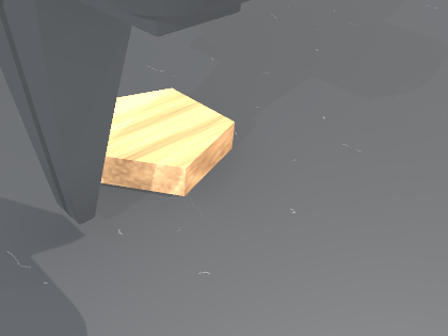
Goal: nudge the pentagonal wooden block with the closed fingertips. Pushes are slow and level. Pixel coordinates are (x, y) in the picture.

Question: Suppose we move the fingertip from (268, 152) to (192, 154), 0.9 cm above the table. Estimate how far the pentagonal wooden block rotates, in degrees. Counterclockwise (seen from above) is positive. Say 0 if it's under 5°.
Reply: -15
